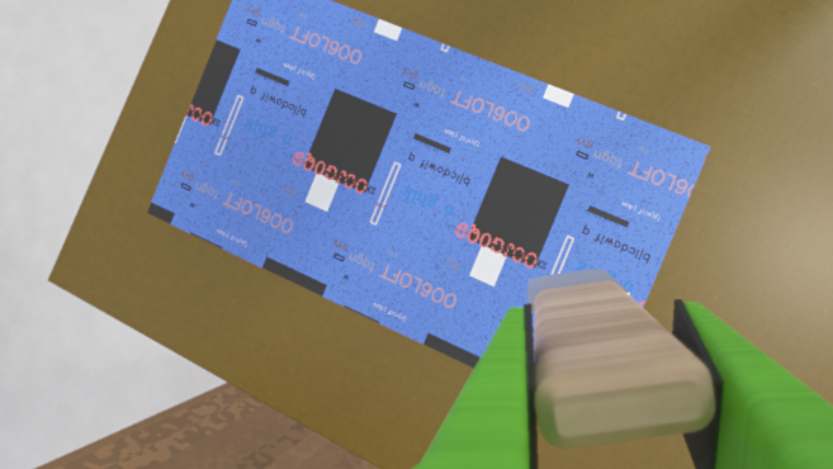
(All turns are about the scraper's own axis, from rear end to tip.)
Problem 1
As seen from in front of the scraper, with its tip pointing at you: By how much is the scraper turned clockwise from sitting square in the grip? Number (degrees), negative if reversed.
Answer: +6
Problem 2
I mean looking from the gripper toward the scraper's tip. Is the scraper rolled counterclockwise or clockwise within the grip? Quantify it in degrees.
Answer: 6 degrees counterclockwise
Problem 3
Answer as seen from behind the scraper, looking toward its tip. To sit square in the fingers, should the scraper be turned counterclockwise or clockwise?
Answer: Clockwise
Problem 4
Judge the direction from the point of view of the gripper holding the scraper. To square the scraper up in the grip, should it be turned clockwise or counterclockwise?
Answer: Clockwise
